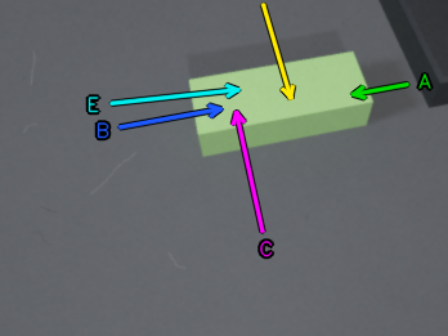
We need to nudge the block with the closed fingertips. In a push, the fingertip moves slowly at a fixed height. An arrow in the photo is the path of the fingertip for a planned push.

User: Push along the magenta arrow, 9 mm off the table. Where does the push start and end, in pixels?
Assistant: From (262, 231) to (236, 112)

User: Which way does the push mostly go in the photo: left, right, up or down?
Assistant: up

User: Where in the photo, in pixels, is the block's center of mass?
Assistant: (279, 102)

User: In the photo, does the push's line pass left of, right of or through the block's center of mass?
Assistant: Left of it

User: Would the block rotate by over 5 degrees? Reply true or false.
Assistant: true
